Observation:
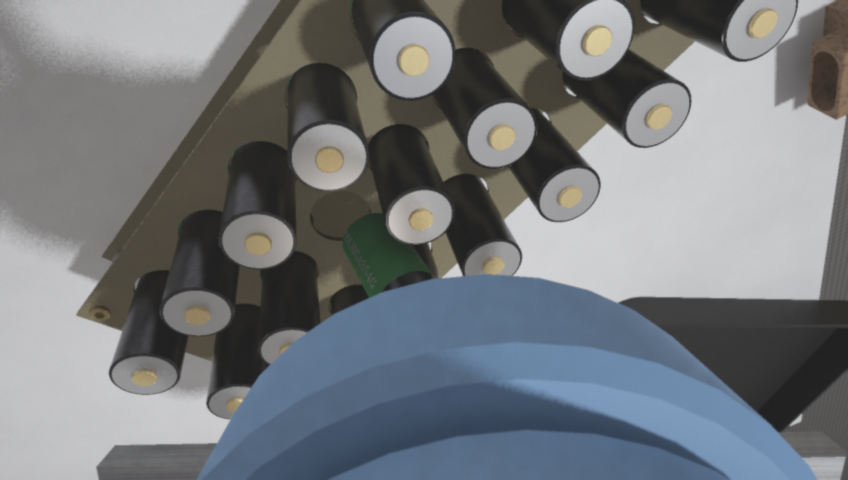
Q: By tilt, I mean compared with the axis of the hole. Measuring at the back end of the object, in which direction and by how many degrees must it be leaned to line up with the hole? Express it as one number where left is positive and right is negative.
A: +13.7°

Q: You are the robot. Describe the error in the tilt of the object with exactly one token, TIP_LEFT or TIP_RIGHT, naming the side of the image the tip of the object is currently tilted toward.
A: TIP_LEFT

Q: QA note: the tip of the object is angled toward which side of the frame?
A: Left

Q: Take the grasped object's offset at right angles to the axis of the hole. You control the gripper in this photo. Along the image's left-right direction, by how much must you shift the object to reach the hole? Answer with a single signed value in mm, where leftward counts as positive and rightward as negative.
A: +8.0 mm

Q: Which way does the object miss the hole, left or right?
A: right

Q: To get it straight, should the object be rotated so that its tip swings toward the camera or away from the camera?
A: Away from the camera

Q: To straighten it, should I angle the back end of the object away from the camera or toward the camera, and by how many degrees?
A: Toward the camera, 3.3 degrees
